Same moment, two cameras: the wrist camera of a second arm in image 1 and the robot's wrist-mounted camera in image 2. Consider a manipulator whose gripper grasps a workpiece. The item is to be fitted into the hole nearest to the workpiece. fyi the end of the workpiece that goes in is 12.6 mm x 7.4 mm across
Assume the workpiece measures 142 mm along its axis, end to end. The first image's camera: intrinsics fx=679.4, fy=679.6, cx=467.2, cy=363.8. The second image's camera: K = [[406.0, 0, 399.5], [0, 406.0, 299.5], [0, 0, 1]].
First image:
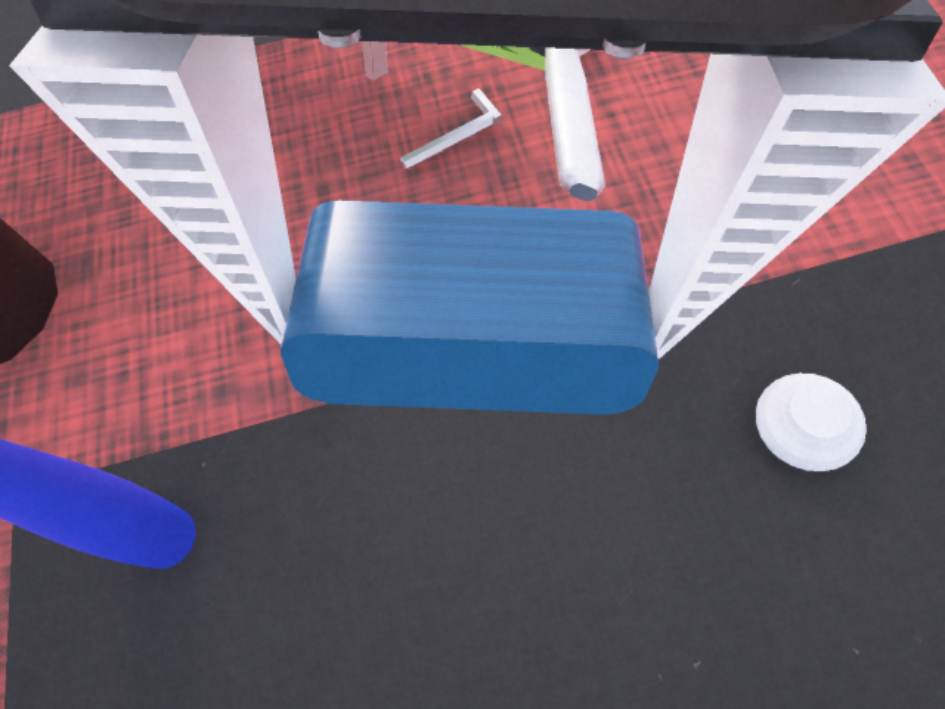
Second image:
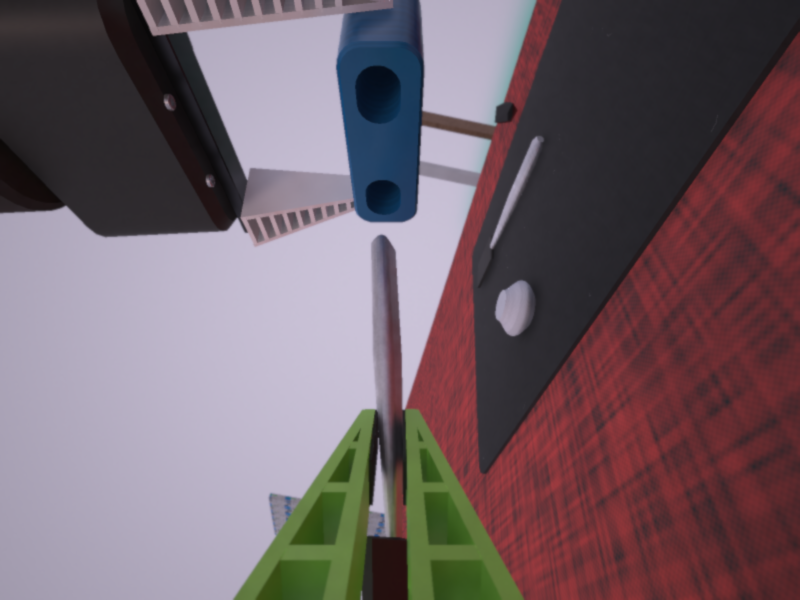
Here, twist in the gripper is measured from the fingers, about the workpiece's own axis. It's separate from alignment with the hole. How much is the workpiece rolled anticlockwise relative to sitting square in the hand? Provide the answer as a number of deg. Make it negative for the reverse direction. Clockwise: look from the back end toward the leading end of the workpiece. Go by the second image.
24.3
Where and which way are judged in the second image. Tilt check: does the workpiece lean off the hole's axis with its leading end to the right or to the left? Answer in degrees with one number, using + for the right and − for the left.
-2.8
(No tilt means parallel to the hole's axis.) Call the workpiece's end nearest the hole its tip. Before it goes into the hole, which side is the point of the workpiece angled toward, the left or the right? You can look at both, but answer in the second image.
It's angled toward the left.
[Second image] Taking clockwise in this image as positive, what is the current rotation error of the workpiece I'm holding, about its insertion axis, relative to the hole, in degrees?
-24.2°
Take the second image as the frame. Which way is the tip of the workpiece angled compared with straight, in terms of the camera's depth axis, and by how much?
Away from the camera, 2.1°
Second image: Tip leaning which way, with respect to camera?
Away from the camera.
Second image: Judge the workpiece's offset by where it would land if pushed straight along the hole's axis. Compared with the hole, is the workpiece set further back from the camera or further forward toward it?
Further back
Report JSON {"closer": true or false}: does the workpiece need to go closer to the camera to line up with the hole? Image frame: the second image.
{"closer": true}
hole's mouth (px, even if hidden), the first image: (567, 245)
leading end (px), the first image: (583, 192)
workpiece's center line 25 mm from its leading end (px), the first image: (574, 132)
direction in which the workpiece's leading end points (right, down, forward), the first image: [0.00, 0.81, -0.59]
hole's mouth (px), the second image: (383, 198)
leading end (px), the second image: (383, 240)
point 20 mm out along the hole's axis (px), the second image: (382, 235)
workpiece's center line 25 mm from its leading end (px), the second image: (385, 292)
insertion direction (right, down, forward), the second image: [0.00, -0.85, 0.52]
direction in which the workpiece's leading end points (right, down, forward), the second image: [-0.05, -0.83, 0.55]
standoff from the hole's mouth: 18 mm
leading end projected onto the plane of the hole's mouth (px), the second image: (384, 206)
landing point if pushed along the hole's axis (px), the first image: (588, 246)
